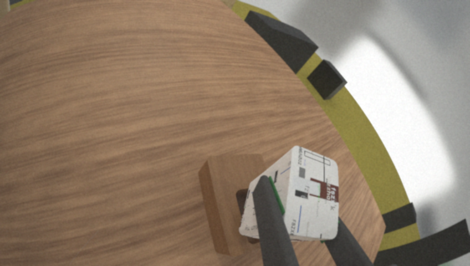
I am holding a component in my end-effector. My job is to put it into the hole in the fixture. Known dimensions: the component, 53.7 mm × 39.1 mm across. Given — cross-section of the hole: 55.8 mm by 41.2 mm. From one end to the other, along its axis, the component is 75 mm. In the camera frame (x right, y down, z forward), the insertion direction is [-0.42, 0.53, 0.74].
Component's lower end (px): [263, 211]
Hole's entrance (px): [259, 213]
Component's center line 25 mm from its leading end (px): [276, 207]
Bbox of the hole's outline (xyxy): [234, 184, 282, 245]
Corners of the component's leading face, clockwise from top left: [250, 179], [285, 190], [276, 241], [237, 234]
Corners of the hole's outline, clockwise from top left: [234, 190], [267, 184], [282, 232], [249, 245]
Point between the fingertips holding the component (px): [288, 193]
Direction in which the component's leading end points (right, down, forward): [-0.27, 0.52, 0.81]
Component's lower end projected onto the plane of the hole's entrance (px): [257, 213]

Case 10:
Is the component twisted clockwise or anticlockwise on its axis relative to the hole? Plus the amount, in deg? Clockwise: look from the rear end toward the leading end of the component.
29.1 degrees clockwise

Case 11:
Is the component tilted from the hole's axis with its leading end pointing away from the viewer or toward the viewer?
Away
